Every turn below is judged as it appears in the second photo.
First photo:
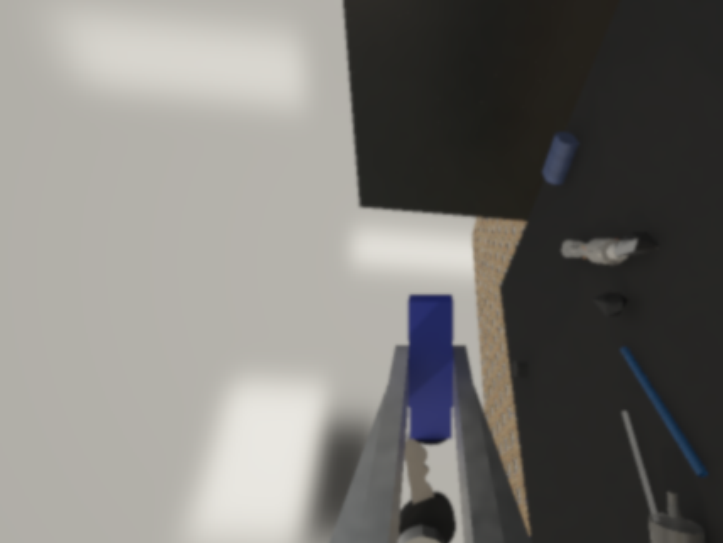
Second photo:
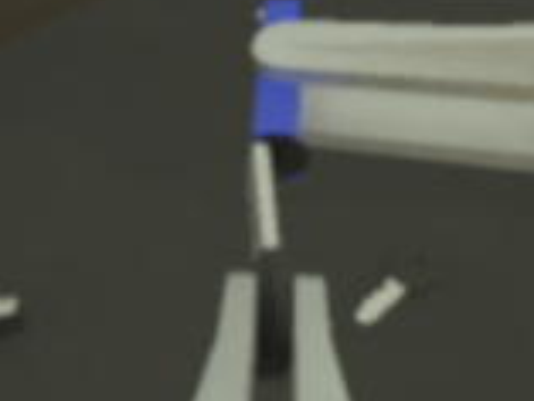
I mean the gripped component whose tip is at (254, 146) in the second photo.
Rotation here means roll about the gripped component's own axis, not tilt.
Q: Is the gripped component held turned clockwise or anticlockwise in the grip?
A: Clockwise
